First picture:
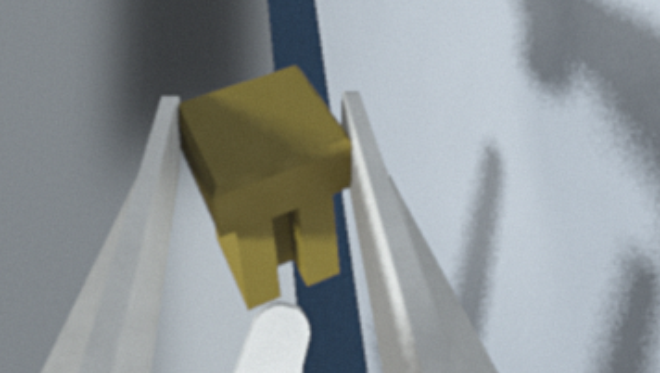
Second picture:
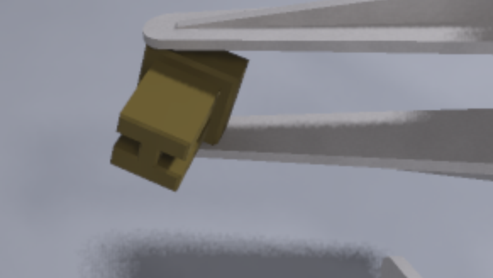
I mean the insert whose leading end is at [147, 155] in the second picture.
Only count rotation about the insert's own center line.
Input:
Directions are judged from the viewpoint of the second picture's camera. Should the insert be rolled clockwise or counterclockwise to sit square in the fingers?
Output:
counterclockwise
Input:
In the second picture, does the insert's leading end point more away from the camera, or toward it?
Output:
toward
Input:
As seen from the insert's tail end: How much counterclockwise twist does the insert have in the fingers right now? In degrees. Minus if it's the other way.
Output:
20.1
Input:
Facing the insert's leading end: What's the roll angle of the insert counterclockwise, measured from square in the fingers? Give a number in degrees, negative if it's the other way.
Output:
-20.1
